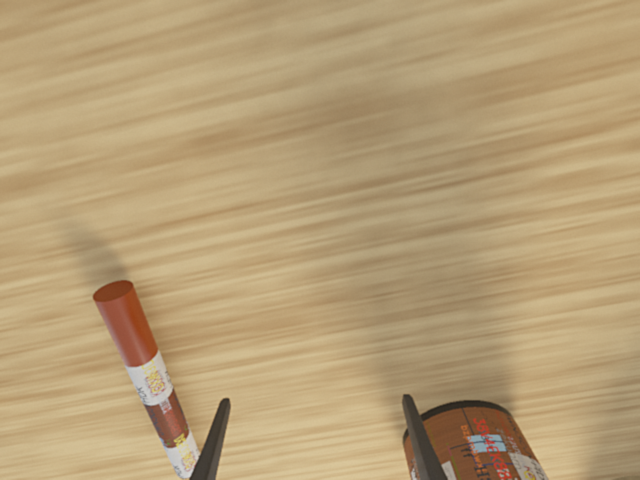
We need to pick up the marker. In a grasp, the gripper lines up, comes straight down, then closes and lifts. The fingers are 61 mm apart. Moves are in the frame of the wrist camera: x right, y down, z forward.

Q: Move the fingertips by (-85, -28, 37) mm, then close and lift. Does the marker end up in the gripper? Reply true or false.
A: true

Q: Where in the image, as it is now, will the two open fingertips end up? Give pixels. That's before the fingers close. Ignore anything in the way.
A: (69, 303) and (201, 300)

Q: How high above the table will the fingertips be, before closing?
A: 5 mm

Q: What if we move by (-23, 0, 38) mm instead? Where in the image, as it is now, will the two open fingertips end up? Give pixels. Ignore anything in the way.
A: (204, 362) and (334, 360)

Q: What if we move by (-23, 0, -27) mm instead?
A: (116, 451) and (341, 446)
